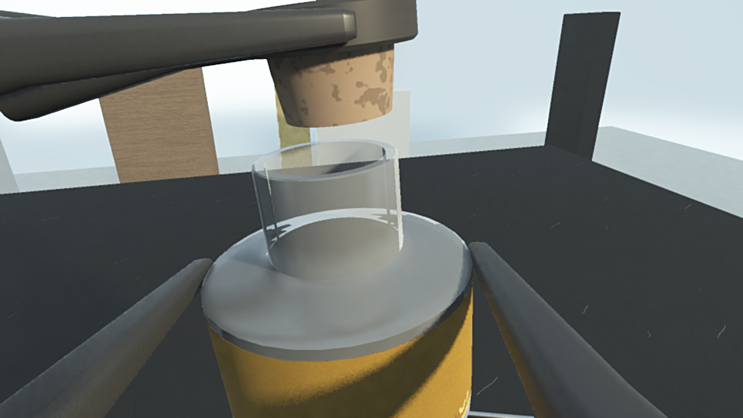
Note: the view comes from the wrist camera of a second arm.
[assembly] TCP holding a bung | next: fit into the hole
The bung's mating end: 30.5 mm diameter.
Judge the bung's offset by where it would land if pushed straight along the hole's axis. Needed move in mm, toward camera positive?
3 mm
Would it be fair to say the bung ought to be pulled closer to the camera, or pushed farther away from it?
pulled
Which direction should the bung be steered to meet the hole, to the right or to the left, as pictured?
It should be steered to the left.
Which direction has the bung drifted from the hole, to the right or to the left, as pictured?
It has drifted to the right.
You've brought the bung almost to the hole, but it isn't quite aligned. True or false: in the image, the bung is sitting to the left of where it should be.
False
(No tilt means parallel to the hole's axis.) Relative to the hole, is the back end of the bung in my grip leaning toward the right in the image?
No
